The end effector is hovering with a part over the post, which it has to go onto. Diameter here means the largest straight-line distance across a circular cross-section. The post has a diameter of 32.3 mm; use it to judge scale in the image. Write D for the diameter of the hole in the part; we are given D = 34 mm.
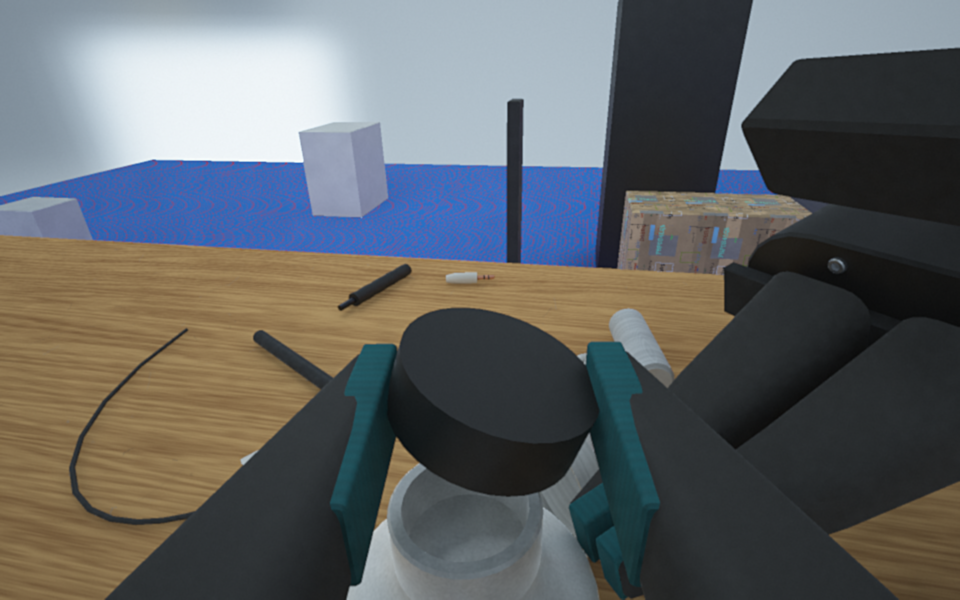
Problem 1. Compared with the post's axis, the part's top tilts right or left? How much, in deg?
18° right

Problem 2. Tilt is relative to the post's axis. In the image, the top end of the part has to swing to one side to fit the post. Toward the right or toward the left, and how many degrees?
Toward the left, 18°

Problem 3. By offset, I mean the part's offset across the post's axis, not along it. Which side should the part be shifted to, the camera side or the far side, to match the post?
The camera side, 4.6 mm.

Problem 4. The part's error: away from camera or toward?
Away from the camera.

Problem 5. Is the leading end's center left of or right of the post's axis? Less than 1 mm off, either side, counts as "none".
right

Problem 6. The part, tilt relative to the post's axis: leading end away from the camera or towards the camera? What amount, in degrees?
3° away

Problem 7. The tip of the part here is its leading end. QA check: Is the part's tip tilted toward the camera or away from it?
The tip is tilted 3° away from the camera.
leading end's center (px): [482, 414]
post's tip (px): [465, 503]
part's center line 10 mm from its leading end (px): [497, 375]
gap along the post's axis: 19.2 mm
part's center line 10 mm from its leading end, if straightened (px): [481, 373]
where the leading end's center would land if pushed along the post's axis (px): [484, 484]
